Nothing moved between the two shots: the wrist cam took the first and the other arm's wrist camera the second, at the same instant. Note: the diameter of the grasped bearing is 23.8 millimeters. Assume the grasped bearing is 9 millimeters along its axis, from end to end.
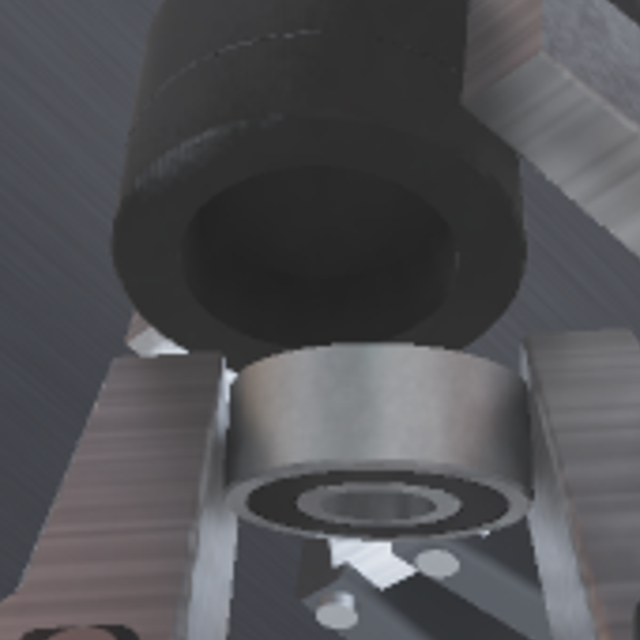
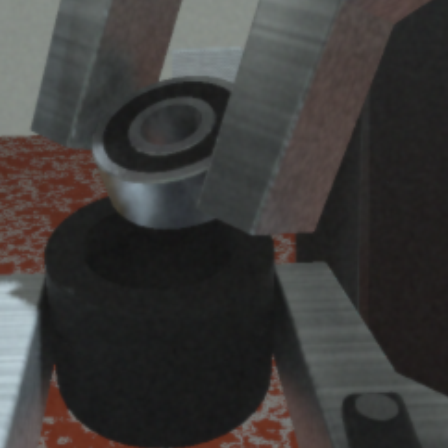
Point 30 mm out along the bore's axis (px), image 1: [307, 585]
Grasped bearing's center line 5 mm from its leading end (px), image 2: [177, 143]
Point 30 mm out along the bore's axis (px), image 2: [151, 63]
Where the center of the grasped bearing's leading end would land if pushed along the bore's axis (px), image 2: [187, 252]
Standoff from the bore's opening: 14.4 mm
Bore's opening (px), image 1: [319, 263]
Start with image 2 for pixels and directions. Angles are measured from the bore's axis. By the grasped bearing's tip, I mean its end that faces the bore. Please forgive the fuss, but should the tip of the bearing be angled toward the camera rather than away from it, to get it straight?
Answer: Yes
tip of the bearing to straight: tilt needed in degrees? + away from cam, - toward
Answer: -12°
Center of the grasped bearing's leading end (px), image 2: [185, 169]
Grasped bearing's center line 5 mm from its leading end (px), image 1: [378, 458]
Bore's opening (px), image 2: [158, 242]
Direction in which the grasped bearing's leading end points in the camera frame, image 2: [0.26, 0.80, 0.54]
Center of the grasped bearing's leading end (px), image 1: [379, 395]
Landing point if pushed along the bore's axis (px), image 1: [379, 255]
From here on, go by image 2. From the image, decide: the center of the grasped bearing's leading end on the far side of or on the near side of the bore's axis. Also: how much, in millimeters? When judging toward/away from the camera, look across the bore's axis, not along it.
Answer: Near side, 2.9 mm
